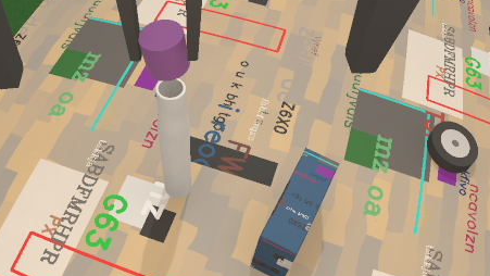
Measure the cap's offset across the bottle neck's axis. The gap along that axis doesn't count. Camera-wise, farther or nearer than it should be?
Nearer

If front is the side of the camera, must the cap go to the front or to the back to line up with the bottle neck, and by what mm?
To the back, 8.8 mm.

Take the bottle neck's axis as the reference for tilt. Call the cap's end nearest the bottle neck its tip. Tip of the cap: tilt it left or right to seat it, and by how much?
Left by 7°

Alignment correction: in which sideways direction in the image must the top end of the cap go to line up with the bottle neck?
Right

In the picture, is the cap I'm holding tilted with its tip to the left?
No
